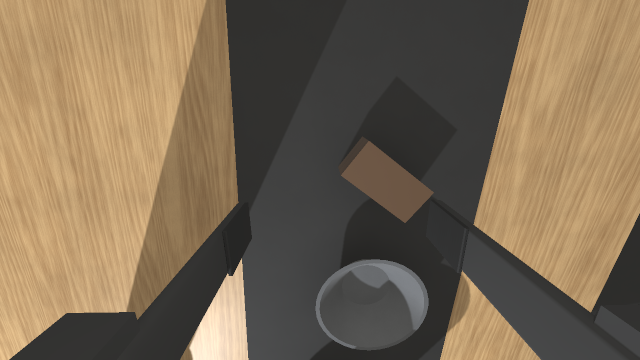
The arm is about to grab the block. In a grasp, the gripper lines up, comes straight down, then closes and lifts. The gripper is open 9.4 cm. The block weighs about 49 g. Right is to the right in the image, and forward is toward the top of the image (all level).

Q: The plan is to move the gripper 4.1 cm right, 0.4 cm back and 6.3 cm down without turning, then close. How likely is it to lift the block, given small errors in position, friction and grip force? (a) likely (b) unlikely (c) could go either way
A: a

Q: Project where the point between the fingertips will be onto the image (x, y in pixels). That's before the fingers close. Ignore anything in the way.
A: [384, 188]

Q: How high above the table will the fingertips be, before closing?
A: 1.7 cm

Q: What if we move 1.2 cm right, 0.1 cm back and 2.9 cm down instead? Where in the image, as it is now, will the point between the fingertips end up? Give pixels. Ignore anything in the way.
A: [353, 200]

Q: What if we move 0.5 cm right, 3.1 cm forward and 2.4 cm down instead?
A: [346, 153]

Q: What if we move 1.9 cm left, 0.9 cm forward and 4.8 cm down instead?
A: [307, 177]

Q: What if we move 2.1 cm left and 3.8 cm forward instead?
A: [298, 147]
